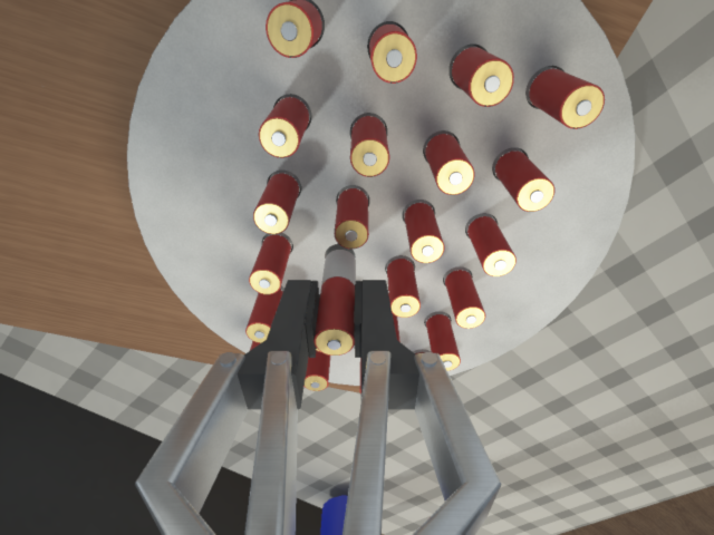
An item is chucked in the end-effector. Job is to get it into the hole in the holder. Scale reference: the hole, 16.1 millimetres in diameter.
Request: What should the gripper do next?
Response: Move the item 11 mm away from the camera. Then slide it straight in.
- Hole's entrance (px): [340, 256]
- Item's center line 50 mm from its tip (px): [334, 342]
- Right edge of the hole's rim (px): [355, 258]
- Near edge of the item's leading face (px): [341, 249]
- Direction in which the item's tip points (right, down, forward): [0.00, -0.59, 0.81]
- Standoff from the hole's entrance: 21 mm
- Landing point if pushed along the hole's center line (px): [342, 237]
